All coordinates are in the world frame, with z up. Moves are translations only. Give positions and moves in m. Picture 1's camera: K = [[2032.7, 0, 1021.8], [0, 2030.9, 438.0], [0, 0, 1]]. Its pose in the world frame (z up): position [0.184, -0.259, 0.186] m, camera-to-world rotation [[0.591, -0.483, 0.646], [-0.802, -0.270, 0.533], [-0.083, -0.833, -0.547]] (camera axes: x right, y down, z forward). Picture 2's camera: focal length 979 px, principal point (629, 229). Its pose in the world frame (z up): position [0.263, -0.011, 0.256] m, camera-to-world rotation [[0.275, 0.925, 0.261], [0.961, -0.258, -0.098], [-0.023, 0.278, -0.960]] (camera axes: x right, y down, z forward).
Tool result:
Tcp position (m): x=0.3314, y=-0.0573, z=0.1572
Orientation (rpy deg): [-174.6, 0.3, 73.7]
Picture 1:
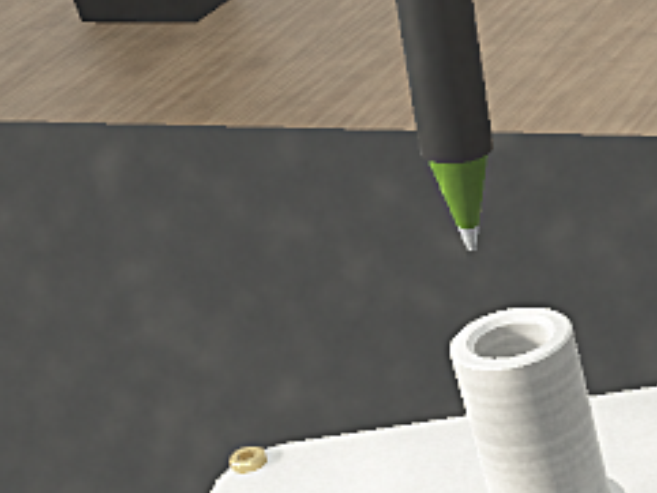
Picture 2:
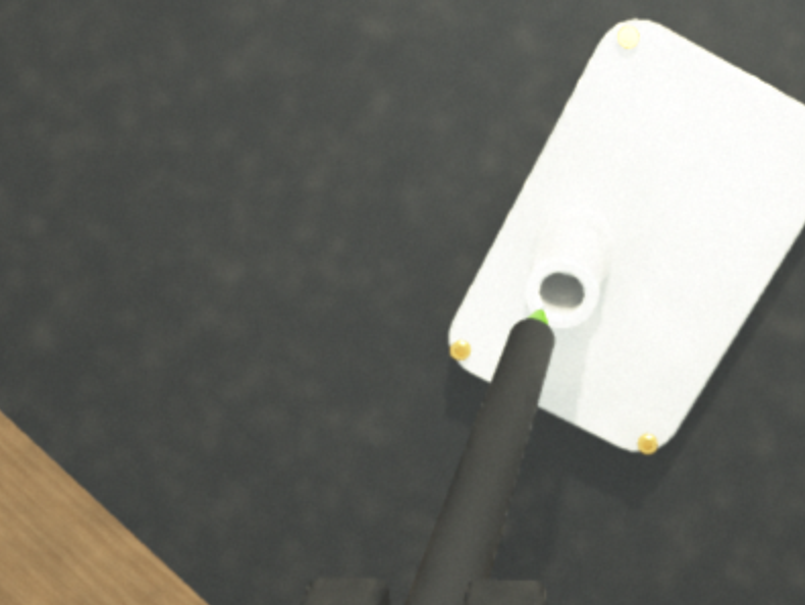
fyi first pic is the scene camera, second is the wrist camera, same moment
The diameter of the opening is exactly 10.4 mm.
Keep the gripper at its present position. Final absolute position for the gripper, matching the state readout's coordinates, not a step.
x=0.3314, y=-0.0573, z=0.1572
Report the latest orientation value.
[-174.6, 0.3, 73.7]
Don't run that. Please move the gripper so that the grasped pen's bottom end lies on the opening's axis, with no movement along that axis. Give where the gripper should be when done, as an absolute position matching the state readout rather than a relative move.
x=0.3349, y=-0.0558, z=0.1572
